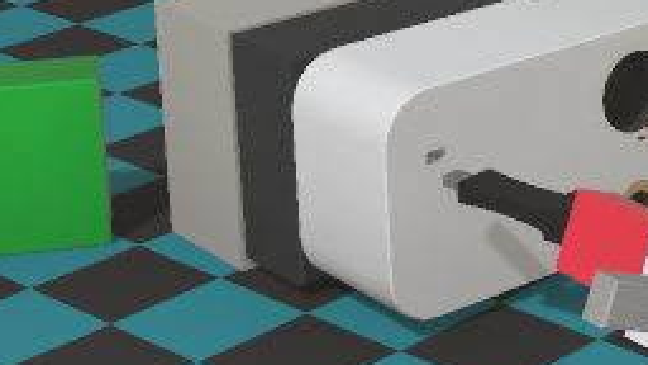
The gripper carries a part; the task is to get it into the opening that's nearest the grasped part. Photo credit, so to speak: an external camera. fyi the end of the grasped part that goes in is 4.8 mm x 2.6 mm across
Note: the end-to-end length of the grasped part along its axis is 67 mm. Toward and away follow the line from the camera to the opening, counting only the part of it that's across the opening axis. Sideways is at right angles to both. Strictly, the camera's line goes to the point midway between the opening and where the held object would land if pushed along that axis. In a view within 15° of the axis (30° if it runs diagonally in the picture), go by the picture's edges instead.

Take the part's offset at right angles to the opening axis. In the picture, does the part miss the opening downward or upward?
It misses downward in the picture.
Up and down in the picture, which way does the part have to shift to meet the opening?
Up
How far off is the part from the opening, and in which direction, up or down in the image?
2.7 mm down
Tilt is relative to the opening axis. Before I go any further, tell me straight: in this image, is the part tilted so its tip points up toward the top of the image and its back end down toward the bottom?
No
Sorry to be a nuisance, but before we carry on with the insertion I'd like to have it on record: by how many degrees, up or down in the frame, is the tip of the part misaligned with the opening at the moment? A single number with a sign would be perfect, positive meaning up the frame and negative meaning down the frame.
-5°
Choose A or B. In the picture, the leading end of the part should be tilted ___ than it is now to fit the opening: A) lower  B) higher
B
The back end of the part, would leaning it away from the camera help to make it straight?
No
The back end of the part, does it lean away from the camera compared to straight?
Yes
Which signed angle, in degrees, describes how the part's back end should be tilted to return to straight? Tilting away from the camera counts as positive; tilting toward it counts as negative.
-6°
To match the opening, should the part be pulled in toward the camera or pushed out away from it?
Pulled in
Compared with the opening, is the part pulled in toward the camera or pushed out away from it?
Pushed out
